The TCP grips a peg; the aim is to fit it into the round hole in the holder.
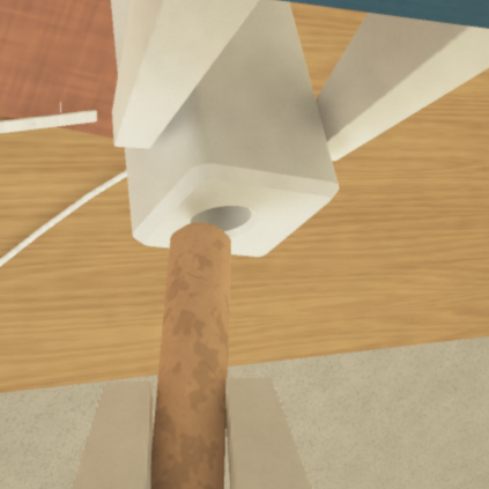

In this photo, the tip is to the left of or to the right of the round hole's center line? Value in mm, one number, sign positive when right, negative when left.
-4
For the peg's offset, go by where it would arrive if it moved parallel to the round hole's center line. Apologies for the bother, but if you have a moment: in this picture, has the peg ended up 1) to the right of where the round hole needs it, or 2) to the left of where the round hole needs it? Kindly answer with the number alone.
2
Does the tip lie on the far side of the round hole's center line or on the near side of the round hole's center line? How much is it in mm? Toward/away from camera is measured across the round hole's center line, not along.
Near side, 8 mm
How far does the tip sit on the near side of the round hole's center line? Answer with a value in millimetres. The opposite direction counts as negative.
8
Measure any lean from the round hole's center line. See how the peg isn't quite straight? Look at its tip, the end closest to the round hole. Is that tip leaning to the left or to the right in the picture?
Right
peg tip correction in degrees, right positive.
-10
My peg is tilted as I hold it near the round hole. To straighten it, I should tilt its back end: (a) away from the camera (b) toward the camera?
a
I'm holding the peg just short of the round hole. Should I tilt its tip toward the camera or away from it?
Toward the camera.
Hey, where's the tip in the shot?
(201, 233)
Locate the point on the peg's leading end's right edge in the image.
(222, 233)
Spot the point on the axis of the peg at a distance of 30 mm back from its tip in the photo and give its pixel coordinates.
(190, 408)
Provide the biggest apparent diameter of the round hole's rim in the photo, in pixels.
62 px
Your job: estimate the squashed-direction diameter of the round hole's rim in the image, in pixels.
28 px
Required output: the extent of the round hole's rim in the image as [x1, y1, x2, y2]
[191, 208, 252, 237]
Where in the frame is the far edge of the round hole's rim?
(223, 236)
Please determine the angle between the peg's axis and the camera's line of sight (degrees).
60°
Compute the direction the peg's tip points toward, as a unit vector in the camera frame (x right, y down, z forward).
[0.05, -0.76, 0.65]
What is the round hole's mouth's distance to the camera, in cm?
14.9 cm
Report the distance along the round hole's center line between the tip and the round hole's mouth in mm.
5 mm
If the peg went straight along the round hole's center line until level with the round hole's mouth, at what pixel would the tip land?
(197, 208)
